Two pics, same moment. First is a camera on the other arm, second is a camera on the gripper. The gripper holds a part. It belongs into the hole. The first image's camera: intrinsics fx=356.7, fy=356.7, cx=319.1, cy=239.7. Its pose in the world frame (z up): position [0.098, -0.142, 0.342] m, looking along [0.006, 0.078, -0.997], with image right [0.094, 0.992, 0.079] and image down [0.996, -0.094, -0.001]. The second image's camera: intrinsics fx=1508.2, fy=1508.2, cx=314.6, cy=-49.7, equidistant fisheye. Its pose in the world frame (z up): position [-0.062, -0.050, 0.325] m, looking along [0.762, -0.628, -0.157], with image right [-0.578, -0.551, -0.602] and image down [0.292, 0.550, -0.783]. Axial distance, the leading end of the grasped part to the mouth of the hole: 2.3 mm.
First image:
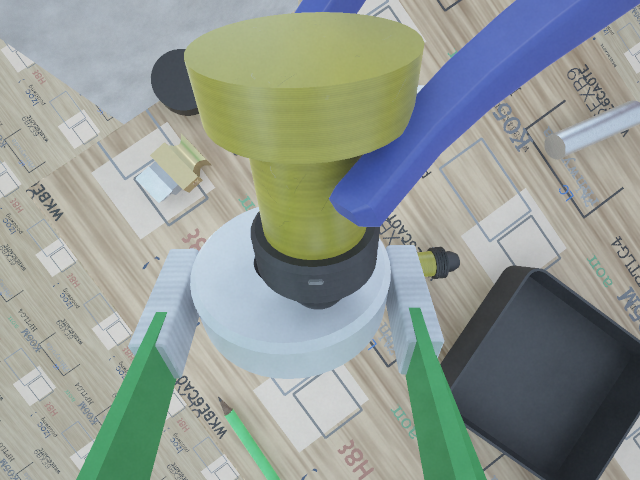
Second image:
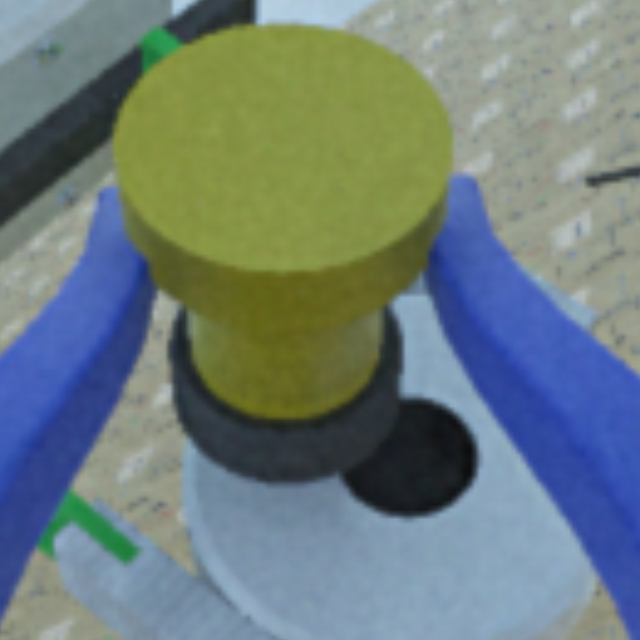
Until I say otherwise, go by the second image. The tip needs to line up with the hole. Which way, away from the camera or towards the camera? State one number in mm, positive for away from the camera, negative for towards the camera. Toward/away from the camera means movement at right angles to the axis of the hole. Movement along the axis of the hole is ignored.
-0.4

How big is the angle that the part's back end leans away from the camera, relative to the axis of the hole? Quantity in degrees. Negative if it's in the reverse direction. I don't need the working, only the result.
1

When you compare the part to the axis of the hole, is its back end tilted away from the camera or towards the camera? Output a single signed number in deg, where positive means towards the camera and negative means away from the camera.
-1

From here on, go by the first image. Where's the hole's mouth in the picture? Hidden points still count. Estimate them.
[286, 259]

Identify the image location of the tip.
[318, 288]

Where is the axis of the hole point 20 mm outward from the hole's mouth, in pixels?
[280, 209]

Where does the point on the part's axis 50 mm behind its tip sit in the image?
[308, 115]

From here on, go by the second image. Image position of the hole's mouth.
[407, 455]

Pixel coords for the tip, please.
[287, 442]

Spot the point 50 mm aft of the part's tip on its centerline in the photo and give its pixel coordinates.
[284, 210]

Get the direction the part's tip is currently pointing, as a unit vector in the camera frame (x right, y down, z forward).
[-0.01, 0.77, 0.64]

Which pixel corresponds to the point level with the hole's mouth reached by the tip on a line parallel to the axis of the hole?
[287, 451]

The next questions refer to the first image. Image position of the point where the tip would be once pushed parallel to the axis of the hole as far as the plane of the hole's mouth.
[318, 293]

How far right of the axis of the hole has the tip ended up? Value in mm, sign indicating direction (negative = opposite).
8.8

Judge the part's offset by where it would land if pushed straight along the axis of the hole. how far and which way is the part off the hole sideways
8.8 mm right
